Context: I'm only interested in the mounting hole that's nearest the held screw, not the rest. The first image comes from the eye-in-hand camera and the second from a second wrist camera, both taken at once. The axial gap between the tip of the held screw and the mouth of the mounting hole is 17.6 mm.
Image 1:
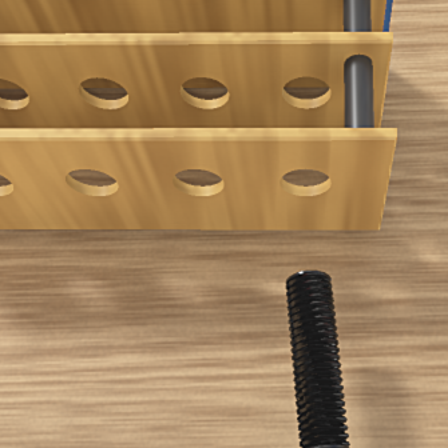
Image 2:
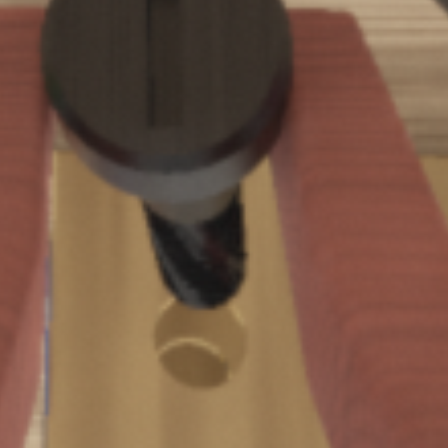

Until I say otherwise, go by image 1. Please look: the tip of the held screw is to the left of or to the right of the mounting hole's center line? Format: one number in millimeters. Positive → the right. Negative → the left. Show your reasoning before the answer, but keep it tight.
Leading end at (308, 279), mounting hole at (305, 183)
Gap along the axis ≈ 17.6 mm
Pushed straight in, it lands at (308, 188)
Its miss has a component of 3.5 px to the right
Scale that way ≈ 5.69 px/mm
Offset = 3.5 / 5.69 = 0.6 mm
So: +0.6

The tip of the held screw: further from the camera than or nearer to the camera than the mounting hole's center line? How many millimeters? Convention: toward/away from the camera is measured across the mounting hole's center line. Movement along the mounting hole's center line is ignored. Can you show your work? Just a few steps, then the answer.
Image 1: leading end at (308, 279), mounting hole at (305, 183)
Image 2: leading end at (203, 263), mounting hole at (200, 337)
Let g be the gap along the axis, d the offset away from image 1's camera, and s the offset to the right in image 1
s ≈ 0.6 mm
In image 1 it looks 16.0 mm out along the axis: 0.85 g + 0.52 d = 16.0
In image 2 it looks 5.8 mm out along the axis: 0.24 g + 0.94 d - 0.23 s = 5.8
Solving: g = 17.7 mm, d = 1.8 mm
So: Further, 1.8 mm

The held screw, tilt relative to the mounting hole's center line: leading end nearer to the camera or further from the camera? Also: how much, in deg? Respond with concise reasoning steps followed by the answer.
If it were straight, the held screw would be seen about 66° from end-on
It's seen about 64° from end-on
Its back end leans 66 - 64 = 2° nearer to the camera, so its leading end points further from the camera
So: Further, 2 degrees

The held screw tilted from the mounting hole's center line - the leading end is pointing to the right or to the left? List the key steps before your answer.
Leading end at (308, 279)
20 mm back along its center line: (319, 393)
If it were straight, that would be at (307, 395)
The difference has a component of 12.2 px to the right
At about 6.34 px/mm, that's 12.2 / 6.34 = 1.9 mm
Its back end leans asin(1.9 / 20) = 5° that way, so its leading end points to the left
So: Left

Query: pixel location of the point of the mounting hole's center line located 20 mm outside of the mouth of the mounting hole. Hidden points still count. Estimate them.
(304, 288)

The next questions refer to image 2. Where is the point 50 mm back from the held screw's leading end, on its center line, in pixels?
(170, 73)

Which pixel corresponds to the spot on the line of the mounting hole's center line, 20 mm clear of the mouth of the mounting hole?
(212, 278)

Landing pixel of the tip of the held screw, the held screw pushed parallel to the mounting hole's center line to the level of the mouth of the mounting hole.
(193, 316)
